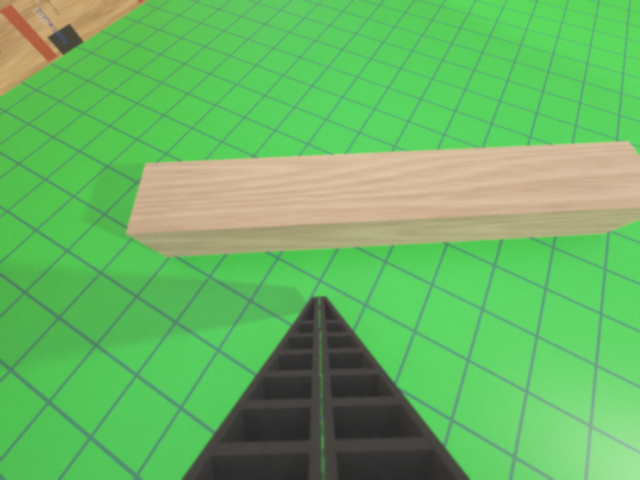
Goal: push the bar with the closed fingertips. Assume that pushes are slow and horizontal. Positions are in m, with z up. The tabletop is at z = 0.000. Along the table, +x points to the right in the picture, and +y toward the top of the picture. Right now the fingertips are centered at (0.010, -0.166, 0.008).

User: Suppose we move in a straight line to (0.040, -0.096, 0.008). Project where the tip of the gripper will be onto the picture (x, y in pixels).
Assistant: (371, 186)

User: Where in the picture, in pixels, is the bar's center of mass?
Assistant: (390, 200)

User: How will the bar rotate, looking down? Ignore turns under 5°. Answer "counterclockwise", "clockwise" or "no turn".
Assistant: clockwise

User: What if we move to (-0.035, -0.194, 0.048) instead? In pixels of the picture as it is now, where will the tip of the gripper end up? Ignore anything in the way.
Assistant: (162, 387)

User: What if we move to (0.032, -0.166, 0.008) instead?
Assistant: (366, 306)

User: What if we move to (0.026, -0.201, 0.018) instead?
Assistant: (362, 396)

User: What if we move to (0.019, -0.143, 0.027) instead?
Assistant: (340, 247)
